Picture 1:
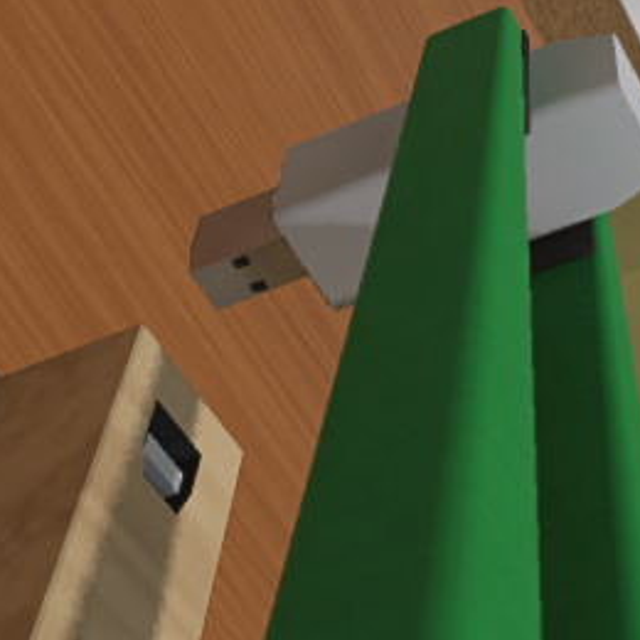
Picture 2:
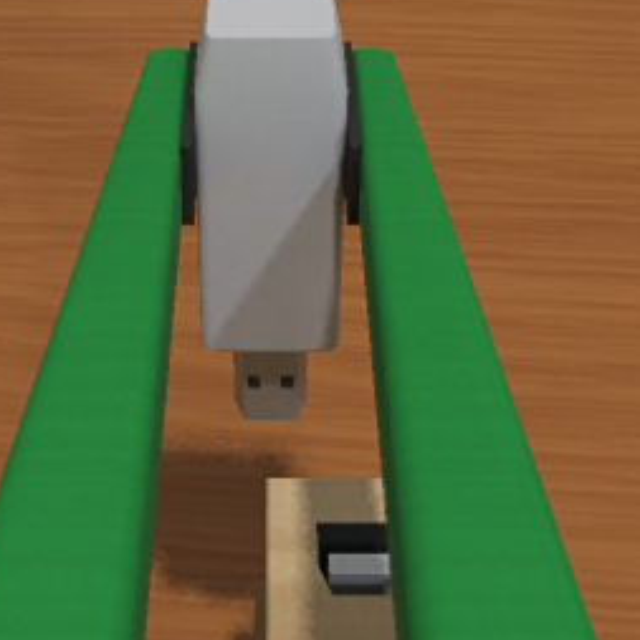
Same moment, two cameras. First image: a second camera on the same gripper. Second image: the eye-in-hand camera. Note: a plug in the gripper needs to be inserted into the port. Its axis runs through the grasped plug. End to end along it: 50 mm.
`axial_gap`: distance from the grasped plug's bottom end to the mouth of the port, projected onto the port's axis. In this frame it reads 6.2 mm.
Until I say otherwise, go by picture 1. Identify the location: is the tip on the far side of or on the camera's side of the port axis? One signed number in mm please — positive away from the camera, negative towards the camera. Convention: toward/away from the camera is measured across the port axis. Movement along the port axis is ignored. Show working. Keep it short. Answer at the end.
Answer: Picture 1: tip at (209, 267), port at (170, 460)
Picture 2: tip at (270, 394), port at (360, 558)
Let g be the gap along the axis, d the offset away from picture 1's camera, and s the offset downward in picture 1
s ≈ -16.5 mm
In picture 1 it looks 8.0 mm out along the axis: 0.85 g + 0.53 d + 0.03 s = 8.0
In picture 2 it looks -10.6 mm across the axis (right is positive): 0.54 d + 0.84 s = -10.6
Solving: g = 6.2 mm, d = 6.0 mm
So: 6.0
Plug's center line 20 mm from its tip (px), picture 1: (376, 203)
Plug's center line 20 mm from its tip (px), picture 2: (270, 252)
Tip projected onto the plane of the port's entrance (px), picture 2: (270, 435)
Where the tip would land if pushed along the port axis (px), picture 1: (159, 287)
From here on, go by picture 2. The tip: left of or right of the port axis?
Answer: Left
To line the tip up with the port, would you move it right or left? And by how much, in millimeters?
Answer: 9.8 mm right
